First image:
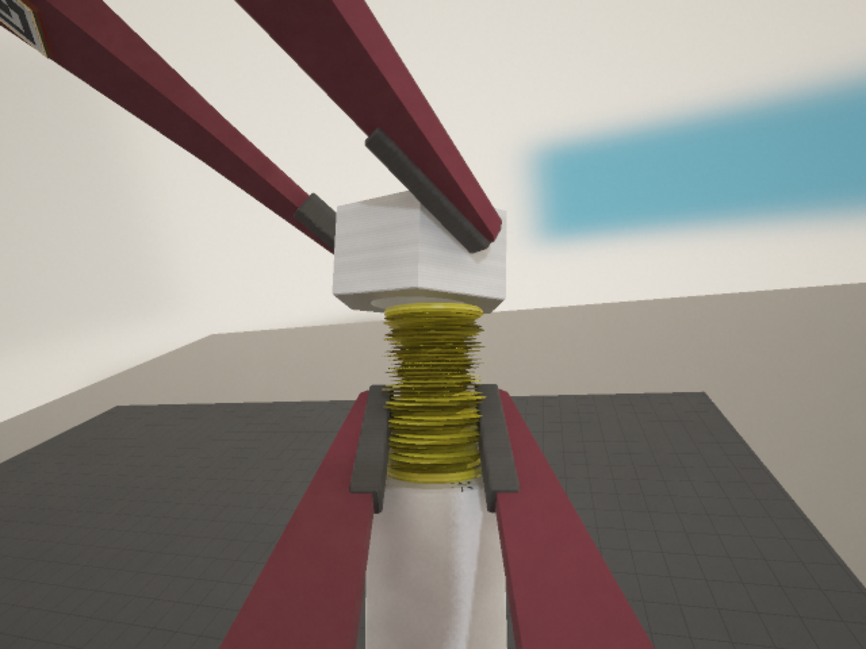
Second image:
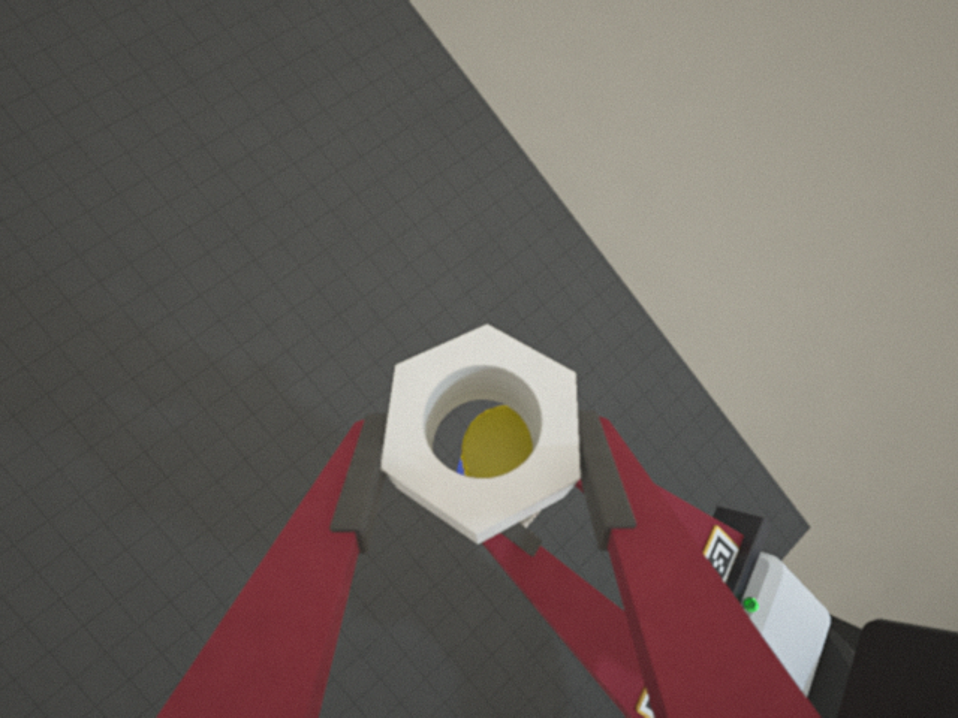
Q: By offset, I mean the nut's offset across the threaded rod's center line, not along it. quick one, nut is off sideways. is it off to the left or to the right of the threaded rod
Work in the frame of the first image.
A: to the left

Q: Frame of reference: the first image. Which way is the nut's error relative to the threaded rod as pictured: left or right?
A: Left

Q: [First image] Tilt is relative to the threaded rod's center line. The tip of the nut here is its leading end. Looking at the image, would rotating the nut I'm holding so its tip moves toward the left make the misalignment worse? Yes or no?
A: Yes

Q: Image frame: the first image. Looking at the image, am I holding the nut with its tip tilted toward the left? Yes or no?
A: Yes

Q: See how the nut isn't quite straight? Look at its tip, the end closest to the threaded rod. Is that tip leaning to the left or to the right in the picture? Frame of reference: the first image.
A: Left

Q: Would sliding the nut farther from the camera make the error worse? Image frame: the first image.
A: Yes

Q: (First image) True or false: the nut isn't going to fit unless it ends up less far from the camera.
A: True
